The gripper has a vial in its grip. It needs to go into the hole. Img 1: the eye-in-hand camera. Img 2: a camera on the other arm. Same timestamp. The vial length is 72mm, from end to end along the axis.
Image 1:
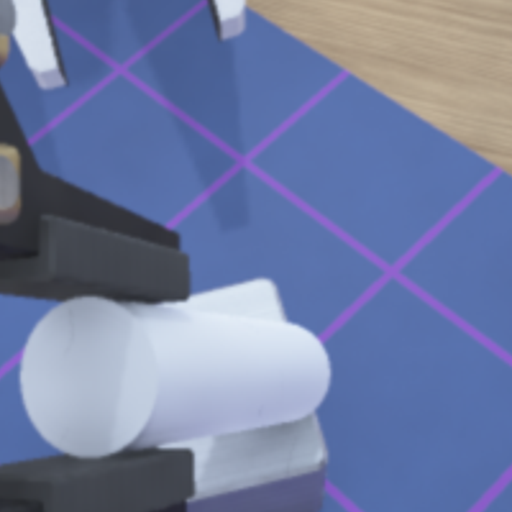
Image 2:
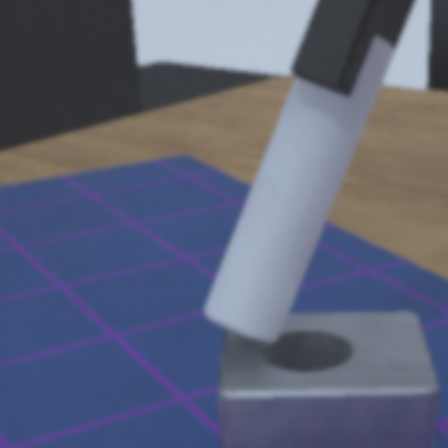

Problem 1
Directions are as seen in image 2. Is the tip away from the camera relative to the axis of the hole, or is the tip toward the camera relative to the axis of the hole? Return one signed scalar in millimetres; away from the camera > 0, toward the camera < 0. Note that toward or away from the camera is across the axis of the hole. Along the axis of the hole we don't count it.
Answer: 4
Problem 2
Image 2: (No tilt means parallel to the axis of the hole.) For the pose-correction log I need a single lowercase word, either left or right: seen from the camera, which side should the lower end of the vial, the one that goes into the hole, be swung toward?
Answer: right
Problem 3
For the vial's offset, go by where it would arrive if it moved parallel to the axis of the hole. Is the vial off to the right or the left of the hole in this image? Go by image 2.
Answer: The left
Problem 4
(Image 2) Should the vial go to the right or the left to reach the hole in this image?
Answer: The right
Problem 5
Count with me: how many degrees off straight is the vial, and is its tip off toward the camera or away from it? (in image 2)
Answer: 18 degrees, toward the camera.
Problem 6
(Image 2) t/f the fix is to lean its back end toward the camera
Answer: true
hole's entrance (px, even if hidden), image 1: [200, 384]
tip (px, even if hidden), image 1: [283, 372]
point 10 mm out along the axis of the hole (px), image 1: [195, 363]
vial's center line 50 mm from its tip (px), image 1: [169, 375]
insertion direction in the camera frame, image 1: [0.14, 0.44, 0.89]
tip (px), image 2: [239, 328]
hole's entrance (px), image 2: [306, 350]
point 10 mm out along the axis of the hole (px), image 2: [306, 311]
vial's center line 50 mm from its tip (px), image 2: [319, 129]
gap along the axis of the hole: 4 mm
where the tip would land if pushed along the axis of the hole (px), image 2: [240, 344]
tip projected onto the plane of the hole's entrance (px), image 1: [283, 381]
